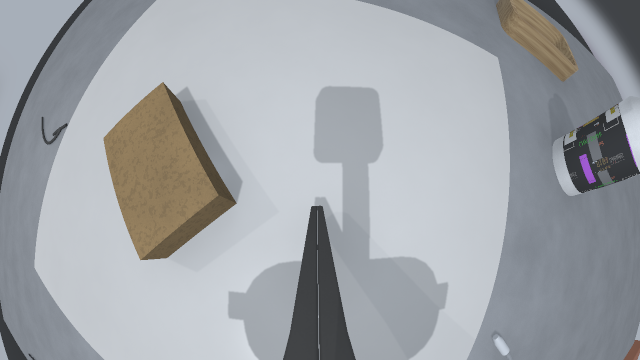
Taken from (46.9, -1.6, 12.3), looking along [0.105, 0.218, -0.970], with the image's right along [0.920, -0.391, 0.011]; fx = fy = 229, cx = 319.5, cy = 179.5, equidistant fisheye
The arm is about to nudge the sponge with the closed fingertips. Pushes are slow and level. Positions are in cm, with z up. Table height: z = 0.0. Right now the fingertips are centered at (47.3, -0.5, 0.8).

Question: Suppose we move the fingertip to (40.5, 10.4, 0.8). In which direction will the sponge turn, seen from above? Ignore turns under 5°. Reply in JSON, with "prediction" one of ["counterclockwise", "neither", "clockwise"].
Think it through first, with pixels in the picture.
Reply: The push goes from (317, 213) to (169, 101).
In the picture, it goes mostly left.
The center of mass is at (157, 167). Projected to the push's height, it's at (162, 169).
The push's line passes above the center of mass.
Pushing left, above the center of mass, turns it counterclockwise.
Answer: {"prediction": "counterclockwise"}

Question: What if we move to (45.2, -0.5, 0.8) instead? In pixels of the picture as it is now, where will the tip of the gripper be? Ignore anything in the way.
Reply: (279, 229)
